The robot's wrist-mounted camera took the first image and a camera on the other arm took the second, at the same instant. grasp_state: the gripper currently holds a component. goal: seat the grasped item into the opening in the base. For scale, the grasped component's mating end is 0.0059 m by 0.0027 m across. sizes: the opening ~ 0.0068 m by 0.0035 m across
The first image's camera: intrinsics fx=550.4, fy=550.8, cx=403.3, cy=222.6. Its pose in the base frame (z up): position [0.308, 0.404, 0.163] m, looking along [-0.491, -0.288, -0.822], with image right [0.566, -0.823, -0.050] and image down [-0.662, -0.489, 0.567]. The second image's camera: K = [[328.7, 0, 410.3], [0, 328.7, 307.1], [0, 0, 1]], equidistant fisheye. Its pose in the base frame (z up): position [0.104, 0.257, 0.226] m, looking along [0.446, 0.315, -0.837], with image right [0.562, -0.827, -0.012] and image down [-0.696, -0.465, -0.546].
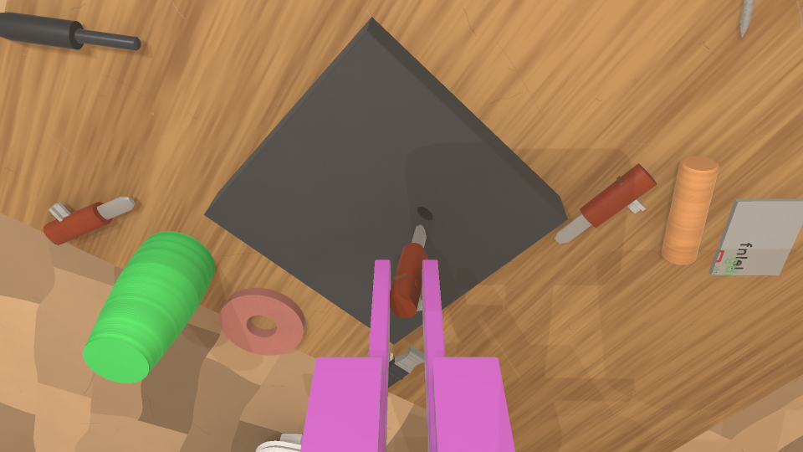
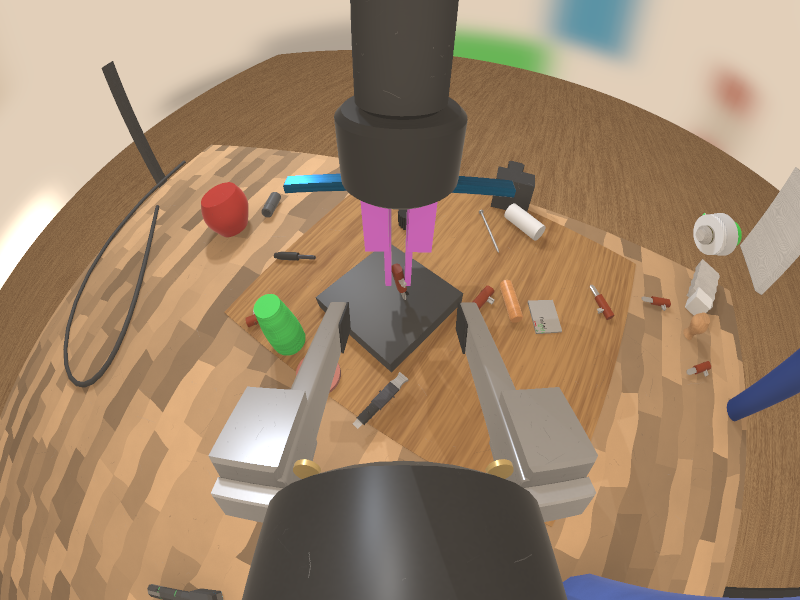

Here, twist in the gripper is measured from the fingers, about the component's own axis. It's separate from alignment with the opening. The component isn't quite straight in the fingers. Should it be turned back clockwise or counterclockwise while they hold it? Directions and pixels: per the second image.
It should be turned back clockwise, 27 degrees.
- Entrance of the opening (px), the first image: [425, 213]
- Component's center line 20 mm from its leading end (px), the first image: [412, 267]
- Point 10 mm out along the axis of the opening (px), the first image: [424, 231]
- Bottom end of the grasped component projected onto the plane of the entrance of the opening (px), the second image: [404, 298]
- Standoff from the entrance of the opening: 0.3 mm
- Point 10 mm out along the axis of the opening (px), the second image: [405, 284]
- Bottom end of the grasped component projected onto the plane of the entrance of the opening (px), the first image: [422, 228]
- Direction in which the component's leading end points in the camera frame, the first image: [0.18, -0.56, 0.81]

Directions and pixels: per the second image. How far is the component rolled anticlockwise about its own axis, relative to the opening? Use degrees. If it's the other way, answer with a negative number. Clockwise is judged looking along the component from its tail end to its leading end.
-20
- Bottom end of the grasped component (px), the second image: [404, 298]
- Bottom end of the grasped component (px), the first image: [422, 228]
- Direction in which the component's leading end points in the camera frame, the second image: [0.14, 0.54, 0.83]
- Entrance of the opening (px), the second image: [405, 292]
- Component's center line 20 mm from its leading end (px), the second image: [400, 283]

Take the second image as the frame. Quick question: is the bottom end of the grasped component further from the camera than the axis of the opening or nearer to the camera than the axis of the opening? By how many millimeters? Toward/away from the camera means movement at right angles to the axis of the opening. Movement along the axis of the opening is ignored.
5.8 mm nearer

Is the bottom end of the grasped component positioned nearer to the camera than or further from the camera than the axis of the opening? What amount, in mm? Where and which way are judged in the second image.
5.8 mm nearer

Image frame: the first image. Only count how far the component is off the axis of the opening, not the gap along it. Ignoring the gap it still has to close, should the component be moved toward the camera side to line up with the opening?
Yes

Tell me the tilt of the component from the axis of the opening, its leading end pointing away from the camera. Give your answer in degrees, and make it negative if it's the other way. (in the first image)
0

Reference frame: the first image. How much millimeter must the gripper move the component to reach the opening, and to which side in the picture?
0.8 mm to the right
